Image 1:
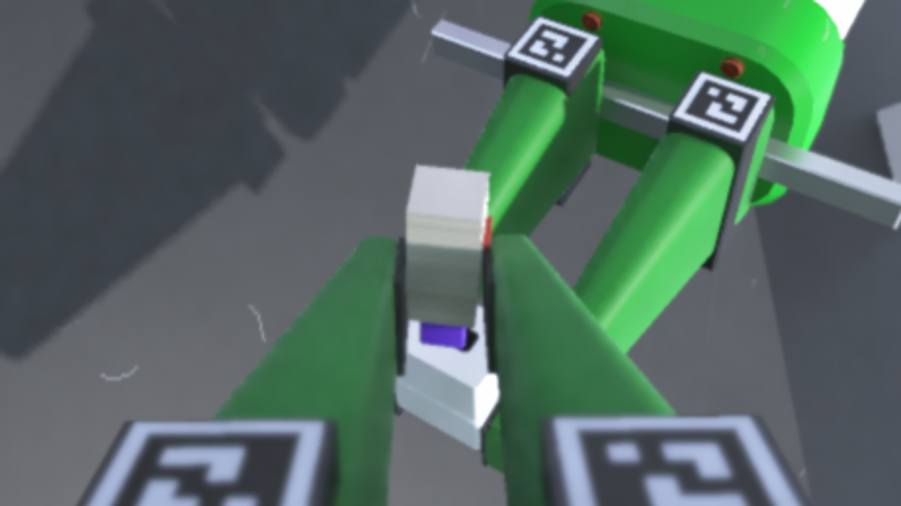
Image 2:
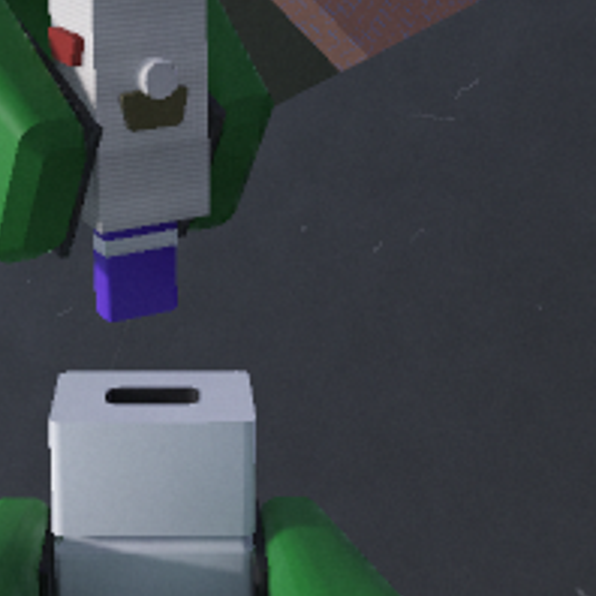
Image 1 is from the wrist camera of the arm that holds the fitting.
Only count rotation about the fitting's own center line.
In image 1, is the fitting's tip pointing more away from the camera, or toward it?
away
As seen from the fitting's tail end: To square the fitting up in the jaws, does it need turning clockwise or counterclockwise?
counterclockwise
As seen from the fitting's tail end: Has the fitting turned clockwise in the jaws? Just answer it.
yes
